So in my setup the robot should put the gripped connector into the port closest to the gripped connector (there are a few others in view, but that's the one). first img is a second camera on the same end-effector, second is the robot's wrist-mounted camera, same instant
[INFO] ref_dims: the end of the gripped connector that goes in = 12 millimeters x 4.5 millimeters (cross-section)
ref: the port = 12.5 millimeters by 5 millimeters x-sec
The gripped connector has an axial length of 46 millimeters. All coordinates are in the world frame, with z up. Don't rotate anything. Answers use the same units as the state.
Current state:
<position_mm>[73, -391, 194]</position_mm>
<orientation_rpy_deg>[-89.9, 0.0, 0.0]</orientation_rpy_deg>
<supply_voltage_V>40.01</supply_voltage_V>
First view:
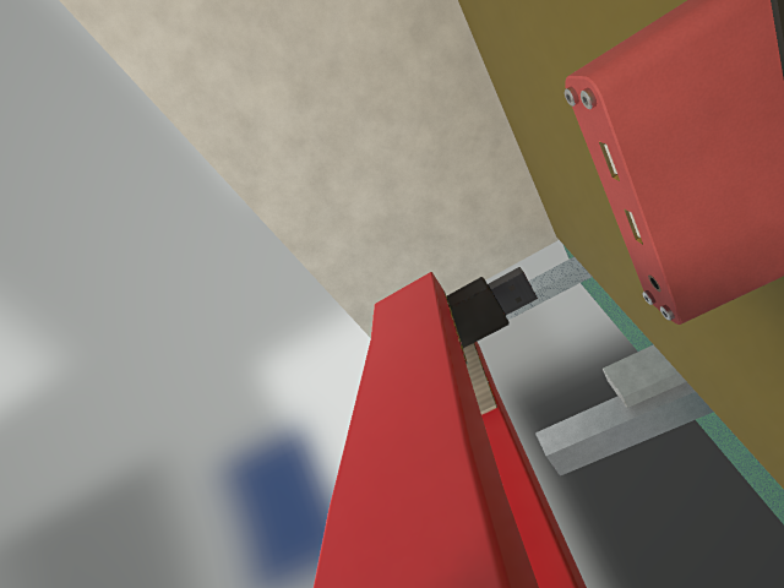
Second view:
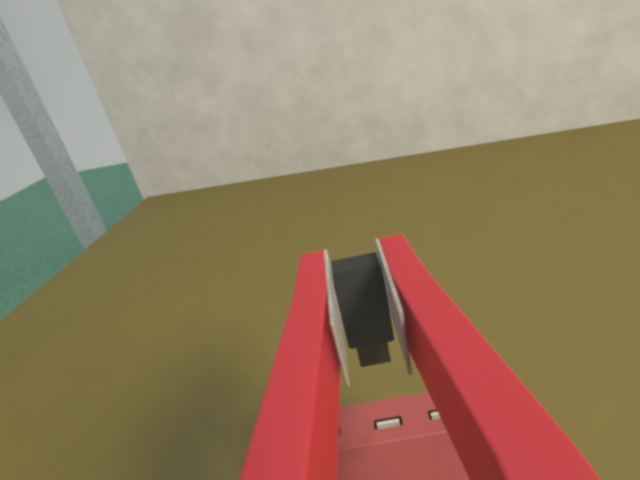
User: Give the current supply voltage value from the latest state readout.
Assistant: 40.01 V
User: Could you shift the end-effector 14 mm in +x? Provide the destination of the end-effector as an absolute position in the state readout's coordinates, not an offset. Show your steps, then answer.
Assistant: Now at [73, -391, 194]
Move by [14, 0, 0]
x: 73 + 14 = 87
y: -391 + 0 = -391
z: 194 + 0 = 194
So: [87, -391, 194]
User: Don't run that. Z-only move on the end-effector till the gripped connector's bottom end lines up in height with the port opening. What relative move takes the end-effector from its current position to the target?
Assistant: [0, 0, -36]
